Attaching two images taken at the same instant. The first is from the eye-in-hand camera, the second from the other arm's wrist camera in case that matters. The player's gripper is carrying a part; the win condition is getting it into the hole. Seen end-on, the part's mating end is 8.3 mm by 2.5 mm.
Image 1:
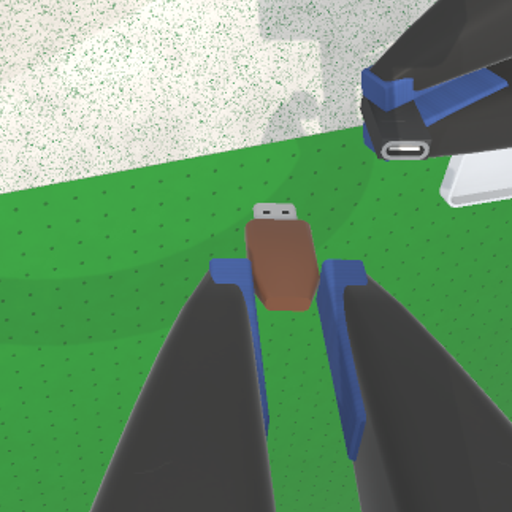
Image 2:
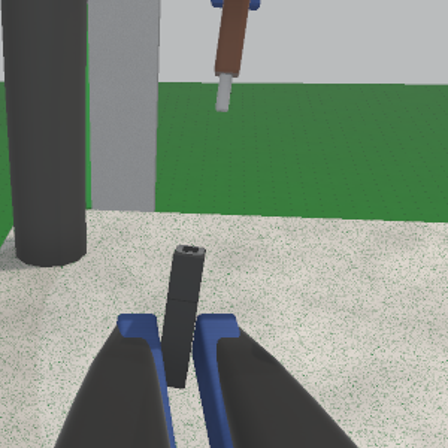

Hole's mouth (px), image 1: (405, 150)
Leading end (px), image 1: (274, 207)
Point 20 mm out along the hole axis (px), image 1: (426, 202)
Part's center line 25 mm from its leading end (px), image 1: (286, 291)
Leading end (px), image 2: (221, 110)
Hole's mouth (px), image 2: (190, 249)
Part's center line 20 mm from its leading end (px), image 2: (236, 6)
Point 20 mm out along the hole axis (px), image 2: (207, 132)
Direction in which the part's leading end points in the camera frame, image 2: [-0.09, 0.96, 0.26]
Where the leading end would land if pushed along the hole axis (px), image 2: (203, 231)
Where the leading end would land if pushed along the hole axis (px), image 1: (263, 142)

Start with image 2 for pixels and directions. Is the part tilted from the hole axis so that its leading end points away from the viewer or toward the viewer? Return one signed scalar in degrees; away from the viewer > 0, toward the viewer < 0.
-1

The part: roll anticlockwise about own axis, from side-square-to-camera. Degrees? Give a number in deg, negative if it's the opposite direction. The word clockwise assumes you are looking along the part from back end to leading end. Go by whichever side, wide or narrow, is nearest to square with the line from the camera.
-1

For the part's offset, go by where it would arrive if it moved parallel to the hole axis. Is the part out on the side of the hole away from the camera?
Yes

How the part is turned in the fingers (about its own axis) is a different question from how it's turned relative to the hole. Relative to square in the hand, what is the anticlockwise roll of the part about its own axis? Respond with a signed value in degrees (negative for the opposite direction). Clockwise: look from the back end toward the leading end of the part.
0

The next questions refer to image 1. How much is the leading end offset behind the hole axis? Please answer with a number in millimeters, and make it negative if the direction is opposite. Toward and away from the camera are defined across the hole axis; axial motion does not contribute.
-13.0

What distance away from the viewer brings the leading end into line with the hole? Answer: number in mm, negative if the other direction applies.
+13.0
